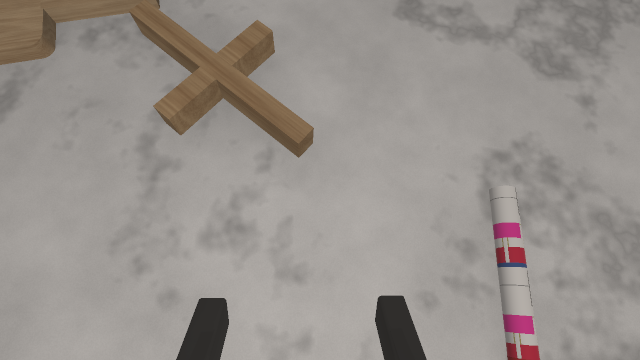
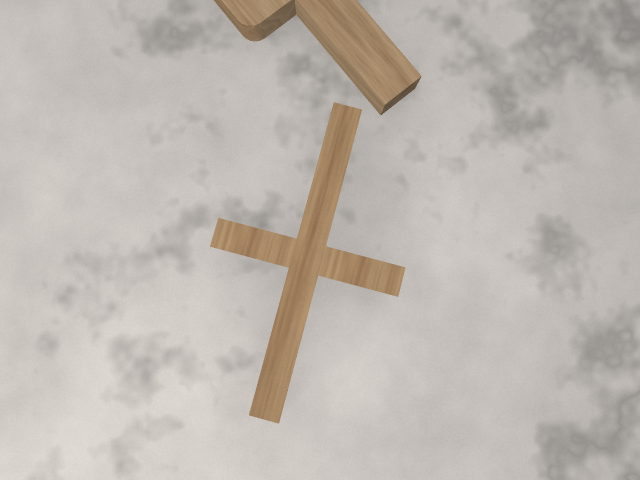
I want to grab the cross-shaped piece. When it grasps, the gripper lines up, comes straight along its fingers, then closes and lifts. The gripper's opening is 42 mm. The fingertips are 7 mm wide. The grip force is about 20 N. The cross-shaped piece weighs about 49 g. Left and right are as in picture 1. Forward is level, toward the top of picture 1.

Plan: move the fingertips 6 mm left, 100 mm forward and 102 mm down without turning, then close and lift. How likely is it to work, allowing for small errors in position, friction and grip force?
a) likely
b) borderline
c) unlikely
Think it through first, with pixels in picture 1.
Open fingertips: (264, 146) and (327, 146)
Their height above the table: 10 mm
Way in: clear.
The fingers overlap it by 9 mm from their tips.
They meet a corner or a slope.
That's too steep for friction to hold.
Answer: c
